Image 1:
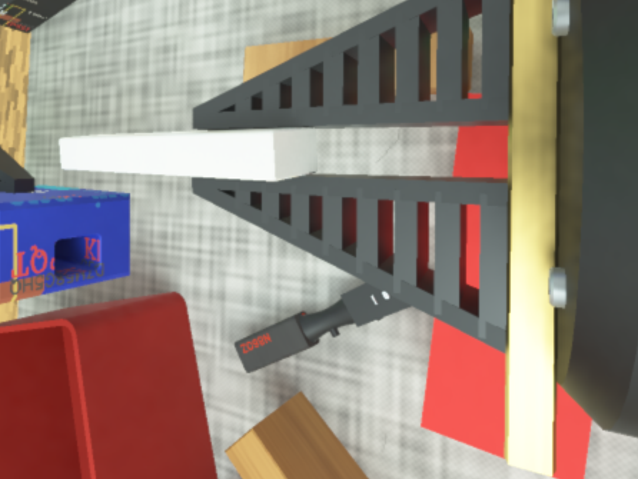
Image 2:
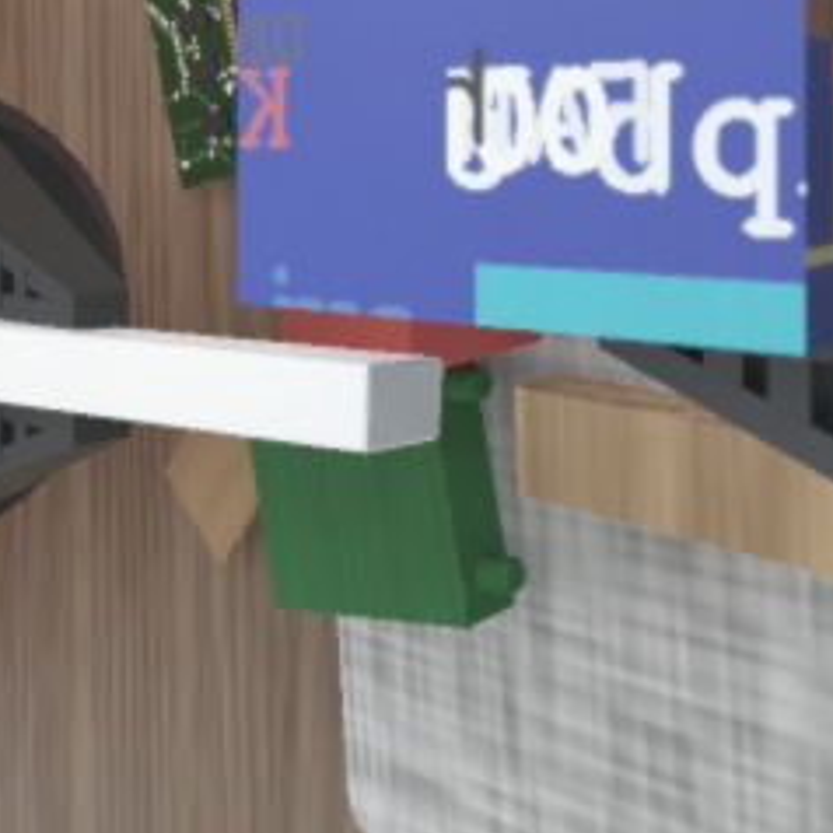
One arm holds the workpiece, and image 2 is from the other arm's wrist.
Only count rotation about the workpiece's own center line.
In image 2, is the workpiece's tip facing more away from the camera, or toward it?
Toward

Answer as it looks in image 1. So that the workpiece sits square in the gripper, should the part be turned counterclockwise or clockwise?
Clockwise

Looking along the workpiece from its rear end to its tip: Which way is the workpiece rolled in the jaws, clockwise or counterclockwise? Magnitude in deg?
Counterclockwise, 5°

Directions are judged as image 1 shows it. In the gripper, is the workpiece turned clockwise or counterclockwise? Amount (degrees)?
Counterclockwise, 5°

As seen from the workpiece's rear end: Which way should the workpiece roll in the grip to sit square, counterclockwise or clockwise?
Clockwise
